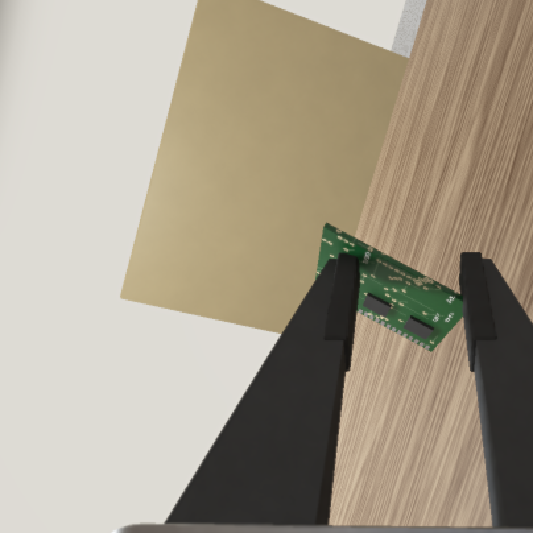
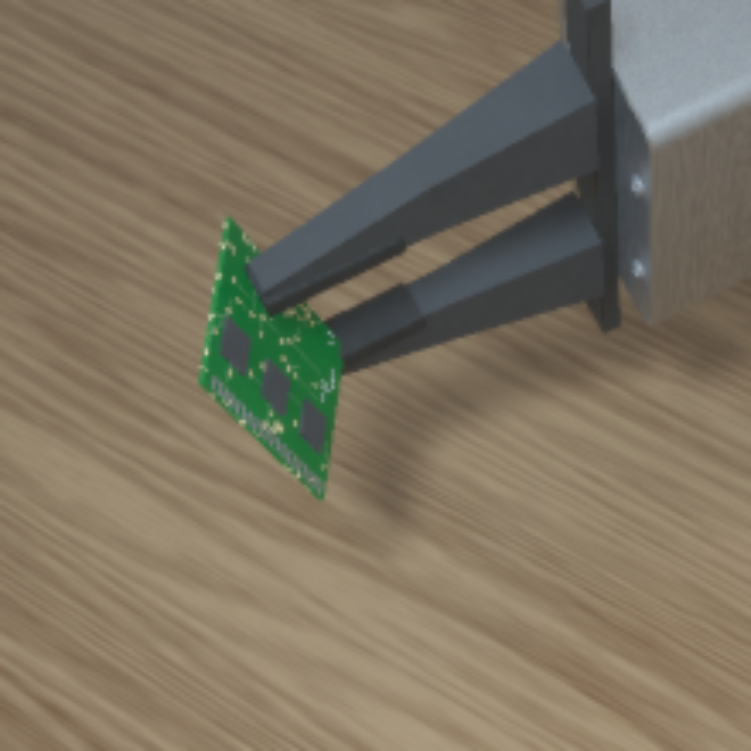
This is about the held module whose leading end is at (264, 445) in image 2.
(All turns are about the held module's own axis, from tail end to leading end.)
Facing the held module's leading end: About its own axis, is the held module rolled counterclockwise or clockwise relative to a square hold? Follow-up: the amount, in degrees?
26 degrees counterclockwise
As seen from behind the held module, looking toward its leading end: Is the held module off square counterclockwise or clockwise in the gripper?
Clockwise
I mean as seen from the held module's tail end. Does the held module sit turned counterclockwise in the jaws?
No
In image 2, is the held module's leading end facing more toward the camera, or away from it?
Toward
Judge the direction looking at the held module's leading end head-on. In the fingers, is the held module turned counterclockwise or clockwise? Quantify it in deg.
26 degrees counterclockwise
